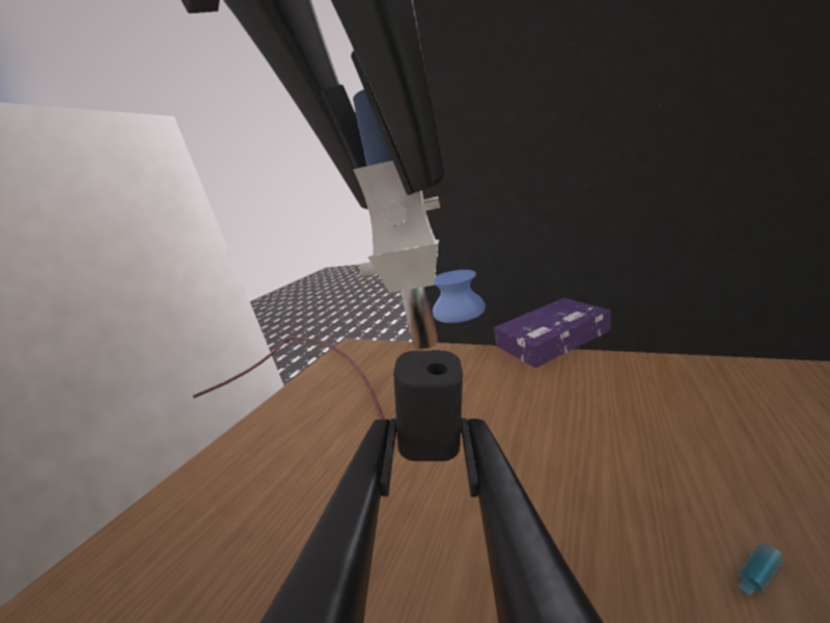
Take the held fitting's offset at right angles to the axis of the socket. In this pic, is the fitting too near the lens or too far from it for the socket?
Too near

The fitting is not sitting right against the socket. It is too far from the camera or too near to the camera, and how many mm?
Too near to the camera, by 18.5 mm.

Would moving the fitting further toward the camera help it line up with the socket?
No

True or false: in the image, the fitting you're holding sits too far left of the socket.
True

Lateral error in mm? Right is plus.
-3.6 mm

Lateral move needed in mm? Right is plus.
3.6 mm

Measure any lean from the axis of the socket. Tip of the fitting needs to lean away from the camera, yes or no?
Yes

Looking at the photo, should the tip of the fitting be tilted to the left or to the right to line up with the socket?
To the left.
